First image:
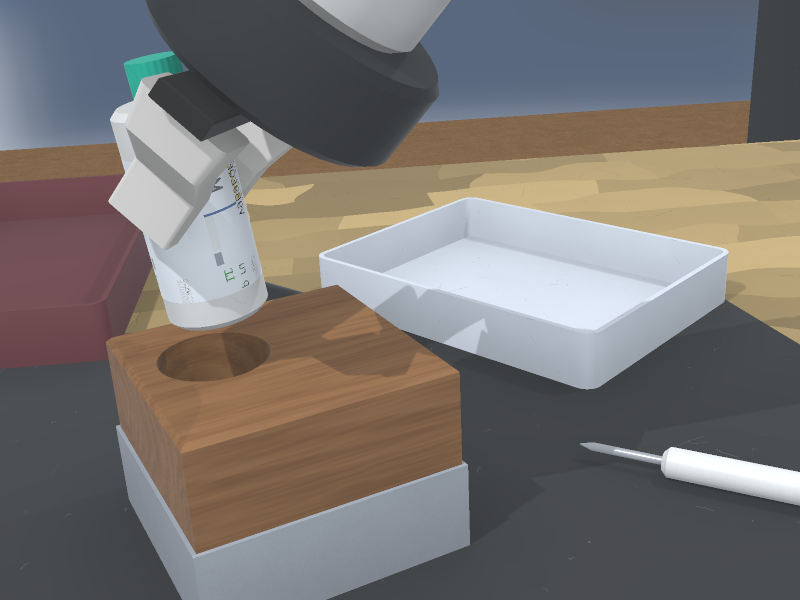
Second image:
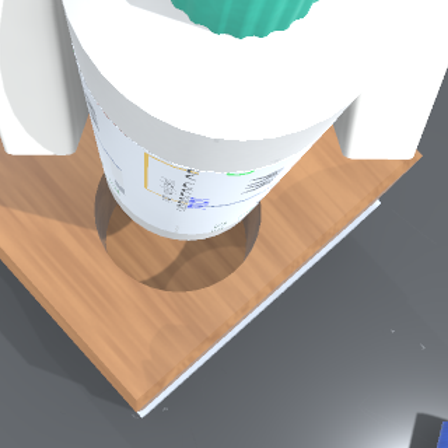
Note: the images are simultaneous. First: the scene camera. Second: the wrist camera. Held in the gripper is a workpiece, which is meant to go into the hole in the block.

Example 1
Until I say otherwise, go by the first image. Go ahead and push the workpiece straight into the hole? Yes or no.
No. Swing the workpiece's tail end 7° to the right, pivoting on its leading end. Move the workpiece 3.6 mm to the left and 3.0 mm further from the camera. Then push it straight in.
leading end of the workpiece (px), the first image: x=220, y=311
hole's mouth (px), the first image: x=213, y=355
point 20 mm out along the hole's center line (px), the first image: x=206, y=297
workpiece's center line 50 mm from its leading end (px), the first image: x=177, y=154
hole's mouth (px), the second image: x=178, y=209
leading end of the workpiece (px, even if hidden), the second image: x=185, y=159
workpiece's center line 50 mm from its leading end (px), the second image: x=218, y=35
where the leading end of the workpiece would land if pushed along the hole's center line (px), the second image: x=183, y=189
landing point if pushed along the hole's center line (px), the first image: x=226, y=358
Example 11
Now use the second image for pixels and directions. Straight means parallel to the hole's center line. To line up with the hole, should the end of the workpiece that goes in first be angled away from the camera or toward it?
toward
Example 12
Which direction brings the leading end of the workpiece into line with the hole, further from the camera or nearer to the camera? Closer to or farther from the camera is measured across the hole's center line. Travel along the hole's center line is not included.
nearer
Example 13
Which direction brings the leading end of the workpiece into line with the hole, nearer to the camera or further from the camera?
nearer
